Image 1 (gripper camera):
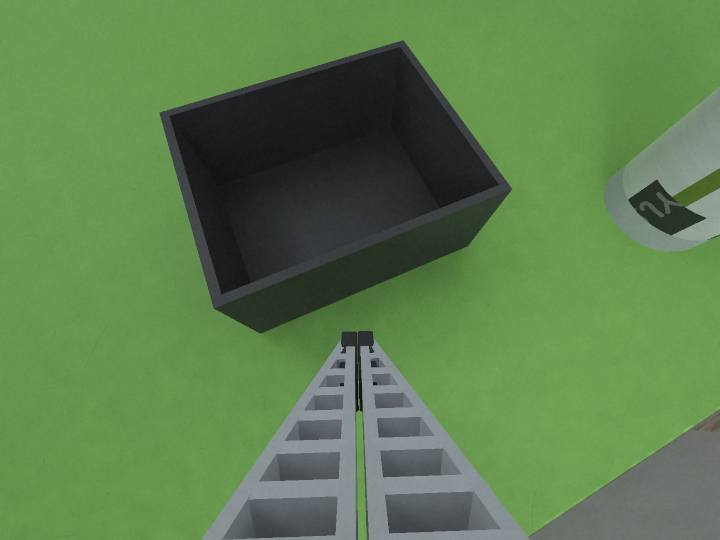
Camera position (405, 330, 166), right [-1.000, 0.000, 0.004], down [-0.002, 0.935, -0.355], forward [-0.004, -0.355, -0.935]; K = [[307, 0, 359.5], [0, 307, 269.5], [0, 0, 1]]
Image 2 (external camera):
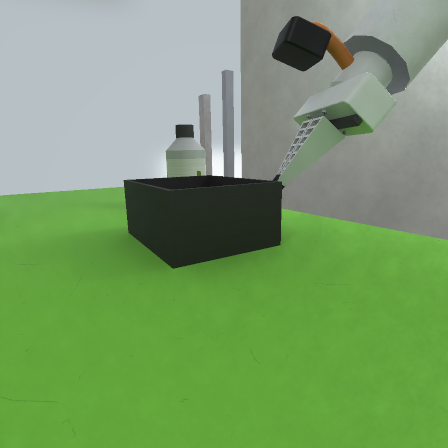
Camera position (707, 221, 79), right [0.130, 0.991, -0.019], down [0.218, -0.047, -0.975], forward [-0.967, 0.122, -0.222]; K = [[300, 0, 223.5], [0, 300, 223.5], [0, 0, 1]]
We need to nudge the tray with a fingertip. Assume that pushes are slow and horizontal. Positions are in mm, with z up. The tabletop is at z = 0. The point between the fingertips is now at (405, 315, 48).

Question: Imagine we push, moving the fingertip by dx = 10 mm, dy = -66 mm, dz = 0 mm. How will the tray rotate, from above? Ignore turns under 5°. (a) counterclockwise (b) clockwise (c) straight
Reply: c

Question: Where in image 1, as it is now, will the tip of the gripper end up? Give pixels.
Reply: (336, 196)

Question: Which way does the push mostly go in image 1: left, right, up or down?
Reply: up

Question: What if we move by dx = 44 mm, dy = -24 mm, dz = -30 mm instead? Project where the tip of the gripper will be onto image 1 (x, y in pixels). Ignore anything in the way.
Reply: (269, 301)
